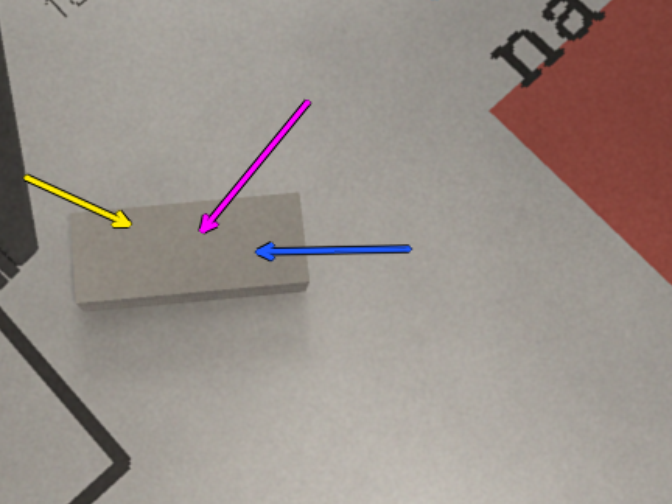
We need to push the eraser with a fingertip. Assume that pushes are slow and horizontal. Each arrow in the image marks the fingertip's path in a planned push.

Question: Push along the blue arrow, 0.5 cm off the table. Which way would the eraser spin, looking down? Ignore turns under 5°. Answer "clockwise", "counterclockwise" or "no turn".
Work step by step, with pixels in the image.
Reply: The push goes from (408, 248) to (259, 251).
In the image, it goes mostly left.
The center of mass is at (189, 253).
The push's line passes through the center of mass.
Pushing left, through the center of mass, slides it with almost no turn.
Answer: no turn
